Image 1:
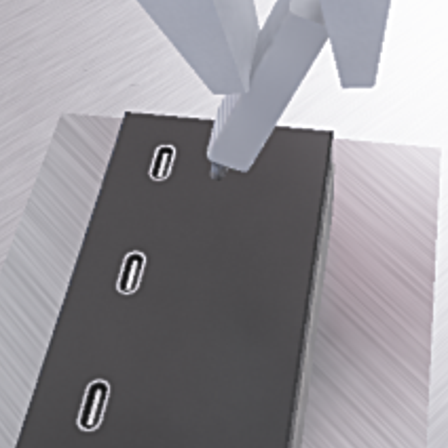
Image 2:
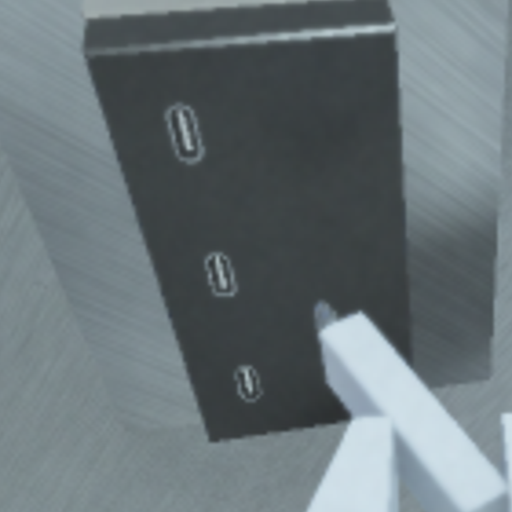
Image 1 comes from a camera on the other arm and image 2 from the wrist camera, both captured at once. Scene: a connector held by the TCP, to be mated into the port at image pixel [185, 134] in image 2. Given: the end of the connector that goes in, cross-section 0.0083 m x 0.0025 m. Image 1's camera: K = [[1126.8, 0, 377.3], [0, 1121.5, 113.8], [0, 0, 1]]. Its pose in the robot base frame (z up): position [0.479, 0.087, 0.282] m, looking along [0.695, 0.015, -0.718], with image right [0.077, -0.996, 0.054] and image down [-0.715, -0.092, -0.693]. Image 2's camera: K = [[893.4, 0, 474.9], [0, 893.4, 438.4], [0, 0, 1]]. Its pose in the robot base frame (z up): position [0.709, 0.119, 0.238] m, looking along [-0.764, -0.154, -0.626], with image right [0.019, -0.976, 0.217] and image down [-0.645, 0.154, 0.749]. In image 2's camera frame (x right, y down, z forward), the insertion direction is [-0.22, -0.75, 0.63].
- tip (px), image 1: (219, 162)
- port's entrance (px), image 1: (162, 162)
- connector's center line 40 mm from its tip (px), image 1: (301, 19)
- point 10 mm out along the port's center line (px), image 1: (158, 129)
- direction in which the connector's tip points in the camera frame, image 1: [-0.42, 0.59, 0.69]
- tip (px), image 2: (322, 321)
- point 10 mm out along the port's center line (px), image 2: (185, 169)
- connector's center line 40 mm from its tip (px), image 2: (461, 493)
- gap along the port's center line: 24.8 mm
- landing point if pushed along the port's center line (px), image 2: (307, 227)
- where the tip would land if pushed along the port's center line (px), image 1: (225, 246)

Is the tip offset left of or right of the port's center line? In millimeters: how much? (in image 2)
right, 18.2 mm

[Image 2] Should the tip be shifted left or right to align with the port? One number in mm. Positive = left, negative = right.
18.2

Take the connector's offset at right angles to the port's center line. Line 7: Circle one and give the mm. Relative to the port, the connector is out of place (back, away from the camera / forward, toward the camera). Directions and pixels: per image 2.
Back, away from the camera, 18.7 mm

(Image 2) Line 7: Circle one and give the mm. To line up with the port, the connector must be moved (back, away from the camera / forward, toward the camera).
Forward, toward the camera, 18.7 mm

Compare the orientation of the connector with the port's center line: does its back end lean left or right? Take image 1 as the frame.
right

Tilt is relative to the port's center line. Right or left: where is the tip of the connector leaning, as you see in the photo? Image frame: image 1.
left

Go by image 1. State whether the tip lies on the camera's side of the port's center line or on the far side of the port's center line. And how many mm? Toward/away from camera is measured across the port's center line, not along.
camera's side, 23.8 mm

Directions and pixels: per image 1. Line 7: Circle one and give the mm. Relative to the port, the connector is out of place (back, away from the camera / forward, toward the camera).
Forward, toward the camera, 23.8 mm

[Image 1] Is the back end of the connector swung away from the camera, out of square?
No

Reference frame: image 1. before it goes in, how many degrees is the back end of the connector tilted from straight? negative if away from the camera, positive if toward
+8°

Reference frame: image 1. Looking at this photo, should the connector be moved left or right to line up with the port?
It should be moved left.
